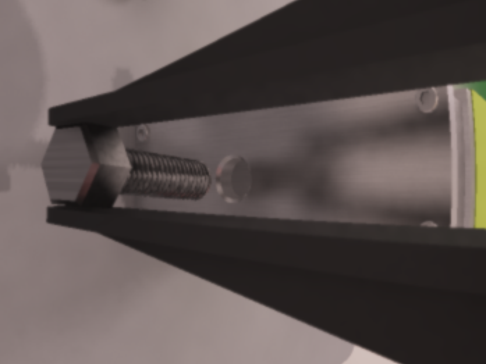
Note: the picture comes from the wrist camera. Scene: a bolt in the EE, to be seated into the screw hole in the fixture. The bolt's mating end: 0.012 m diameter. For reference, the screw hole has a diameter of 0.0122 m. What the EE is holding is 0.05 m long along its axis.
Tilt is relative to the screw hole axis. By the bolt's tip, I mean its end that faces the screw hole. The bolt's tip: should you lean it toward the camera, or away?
toward

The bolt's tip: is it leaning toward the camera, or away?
away

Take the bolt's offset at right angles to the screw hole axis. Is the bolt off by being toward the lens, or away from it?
Away from the lens, 4.4 mm.

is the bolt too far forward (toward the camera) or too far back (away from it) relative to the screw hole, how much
too far back, 4.4 mm

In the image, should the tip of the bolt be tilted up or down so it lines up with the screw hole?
up

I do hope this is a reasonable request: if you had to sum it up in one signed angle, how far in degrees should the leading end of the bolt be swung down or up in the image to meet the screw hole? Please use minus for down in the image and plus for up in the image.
+4°

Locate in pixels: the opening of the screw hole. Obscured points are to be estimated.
[233, 178]

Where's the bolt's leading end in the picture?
[196, 180]

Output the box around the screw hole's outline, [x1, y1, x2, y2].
[218, 158, 248, 199]

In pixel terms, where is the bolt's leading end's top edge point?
[197, 160]

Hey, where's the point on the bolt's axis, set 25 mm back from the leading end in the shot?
[140, 173]

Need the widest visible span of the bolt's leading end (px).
40

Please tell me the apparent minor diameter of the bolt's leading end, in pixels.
30

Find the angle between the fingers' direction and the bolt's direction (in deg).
85

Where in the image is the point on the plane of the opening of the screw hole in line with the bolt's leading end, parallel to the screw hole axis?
[222, 180]

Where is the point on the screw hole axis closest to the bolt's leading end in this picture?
[207, 178]

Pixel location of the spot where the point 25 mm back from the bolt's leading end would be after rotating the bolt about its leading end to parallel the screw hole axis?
[134, 180]
